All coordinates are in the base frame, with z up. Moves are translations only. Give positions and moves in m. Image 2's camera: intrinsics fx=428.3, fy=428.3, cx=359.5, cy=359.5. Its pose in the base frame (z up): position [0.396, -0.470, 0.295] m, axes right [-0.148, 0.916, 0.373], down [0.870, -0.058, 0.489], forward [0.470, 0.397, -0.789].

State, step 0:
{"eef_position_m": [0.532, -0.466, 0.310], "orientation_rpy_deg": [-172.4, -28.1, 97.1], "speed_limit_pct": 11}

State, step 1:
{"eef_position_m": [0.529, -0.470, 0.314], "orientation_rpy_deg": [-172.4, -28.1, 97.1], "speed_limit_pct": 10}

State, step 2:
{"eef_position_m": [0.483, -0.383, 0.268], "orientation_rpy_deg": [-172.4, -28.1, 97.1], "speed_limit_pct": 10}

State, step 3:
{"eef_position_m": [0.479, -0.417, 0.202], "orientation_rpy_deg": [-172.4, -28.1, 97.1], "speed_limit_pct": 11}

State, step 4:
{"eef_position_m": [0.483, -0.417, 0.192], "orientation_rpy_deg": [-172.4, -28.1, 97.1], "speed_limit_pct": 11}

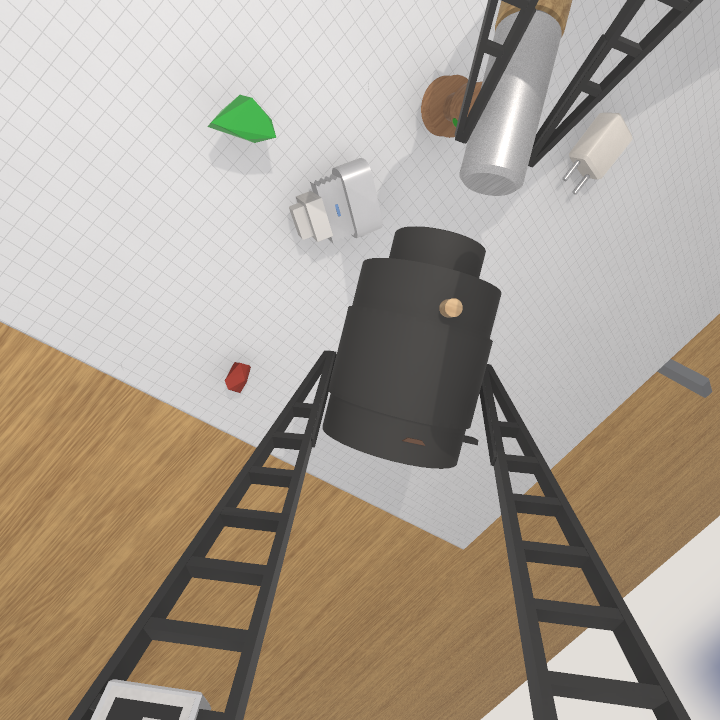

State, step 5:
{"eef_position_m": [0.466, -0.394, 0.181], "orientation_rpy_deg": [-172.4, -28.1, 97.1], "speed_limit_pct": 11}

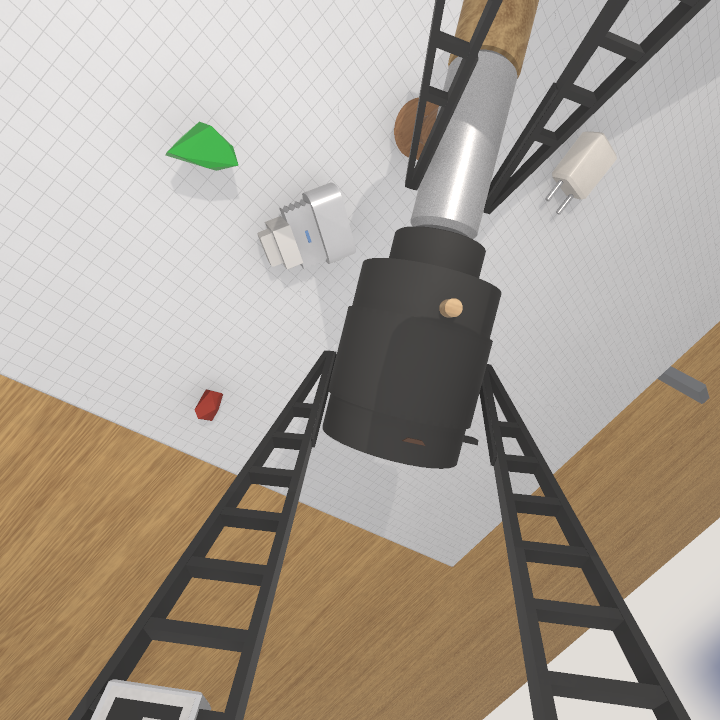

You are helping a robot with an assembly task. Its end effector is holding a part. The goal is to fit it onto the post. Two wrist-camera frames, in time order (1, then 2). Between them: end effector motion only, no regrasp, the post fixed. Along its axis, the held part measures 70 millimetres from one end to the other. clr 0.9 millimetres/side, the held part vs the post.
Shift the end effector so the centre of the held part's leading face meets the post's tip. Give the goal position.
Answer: [0.464, -0.393, 0.180]
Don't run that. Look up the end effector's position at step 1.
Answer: [0.529, -0.470, 0.314]
